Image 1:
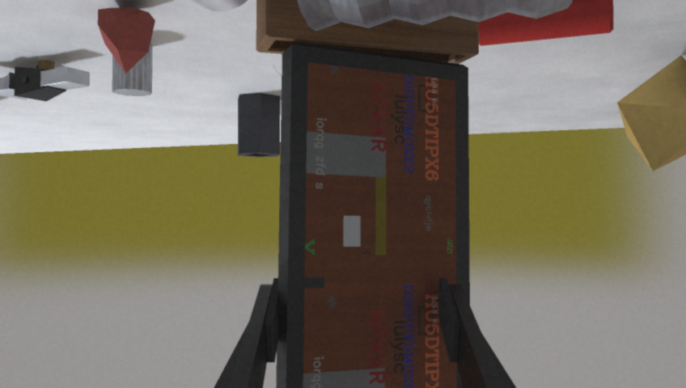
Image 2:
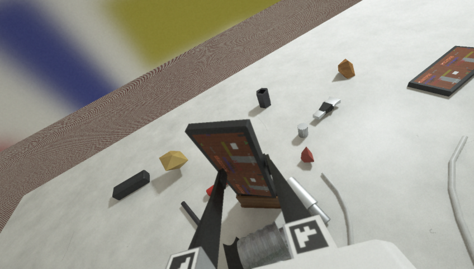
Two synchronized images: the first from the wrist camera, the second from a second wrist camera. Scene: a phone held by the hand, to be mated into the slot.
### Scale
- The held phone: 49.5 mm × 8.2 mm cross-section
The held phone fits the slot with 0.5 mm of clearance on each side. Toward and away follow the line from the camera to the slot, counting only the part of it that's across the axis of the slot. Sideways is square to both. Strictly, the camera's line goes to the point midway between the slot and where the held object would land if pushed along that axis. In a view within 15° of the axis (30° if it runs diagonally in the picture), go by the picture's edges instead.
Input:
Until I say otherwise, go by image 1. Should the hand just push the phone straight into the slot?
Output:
No. Swing the phone's back end 2.6° to the far side, pivoting on its leading end. Roll it 4.8° counterclockwise, as seen from its back end. Move the phone 3 mm left and 1 mm to the far side. Then slide it straight in.

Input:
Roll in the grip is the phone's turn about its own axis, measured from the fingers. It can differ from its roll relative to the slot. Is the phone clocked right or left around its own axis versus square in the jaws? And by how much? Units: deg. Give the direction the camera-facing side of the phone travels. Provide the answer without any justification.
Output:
21.8° right
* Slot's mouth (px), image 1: [368, 53]
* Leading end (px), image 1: [378, 57]
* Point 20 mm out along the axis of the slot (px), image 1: [368, 129]
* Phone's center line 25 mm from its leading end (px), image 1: [377, 152]
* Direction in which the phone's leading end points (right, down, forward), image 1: [0.01, -1.00, 0.08]
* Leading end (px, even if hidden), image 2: [256, 193]
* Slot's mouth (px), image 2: [258, 192]
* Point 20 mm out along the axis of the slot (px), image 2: [253, 184]
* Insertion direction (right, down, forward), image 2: [0.32, 0.65, 0.69]
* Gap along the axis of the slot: 1 mm
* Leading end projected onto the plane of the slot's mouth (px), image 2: [256, 193]
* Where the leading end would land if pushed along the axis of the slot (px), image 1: [378, 52]
